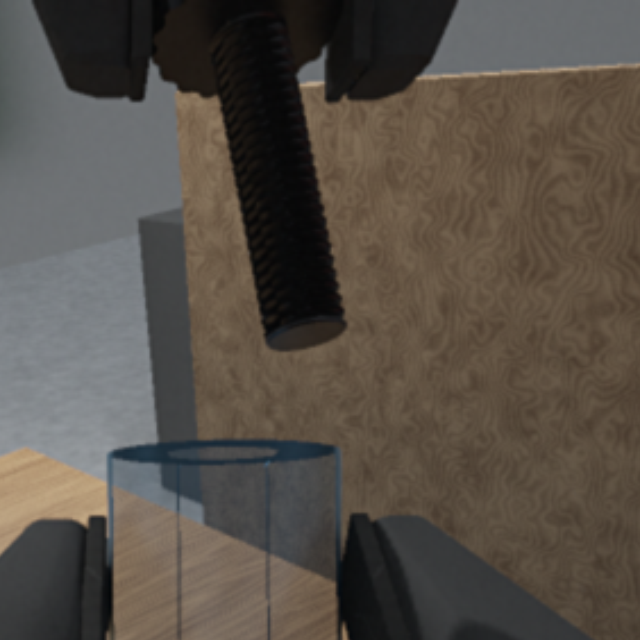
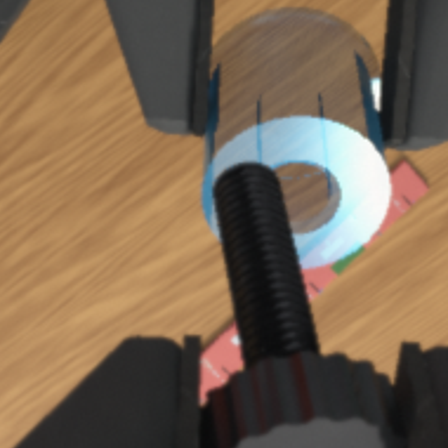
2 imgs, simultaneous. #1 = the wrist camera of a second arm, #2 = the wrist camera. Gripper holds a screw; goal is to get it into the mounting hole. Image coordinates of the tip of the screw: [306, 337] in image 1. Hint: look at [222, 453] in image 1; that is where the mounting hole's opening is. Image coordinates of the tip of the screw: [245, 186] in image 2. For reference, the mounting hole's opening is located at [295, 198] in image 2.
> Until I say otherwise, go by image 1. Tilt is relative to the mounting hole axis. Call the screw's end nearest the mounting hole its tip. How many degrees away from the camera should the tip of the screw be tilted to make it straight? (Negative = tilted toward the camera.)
5°
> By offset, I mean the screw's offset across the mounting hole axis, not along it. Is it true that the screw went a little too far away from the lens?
No
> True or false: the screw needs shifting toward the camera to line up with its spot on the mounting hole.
False
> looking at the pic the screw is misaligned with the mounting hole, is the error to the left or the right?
to the right
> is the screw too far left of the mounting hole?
no
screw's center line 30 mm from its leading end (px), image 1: [249, 44]
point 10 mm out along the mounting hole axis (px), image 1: [221, 357]
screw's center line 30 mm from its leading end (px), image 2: [291, 404]
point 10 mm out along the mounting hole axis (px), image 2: [298, 249]
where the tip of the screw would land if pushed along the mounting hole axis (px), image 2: [245, 136]
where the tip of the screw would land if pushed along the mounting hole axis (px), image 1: [307, 442]
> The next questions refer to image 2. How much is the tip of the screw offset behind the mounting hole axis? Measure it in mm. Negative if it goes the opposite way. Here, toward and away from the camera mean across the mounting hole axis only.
-10
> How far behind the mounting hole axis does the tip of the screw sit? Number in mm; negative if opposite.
-10
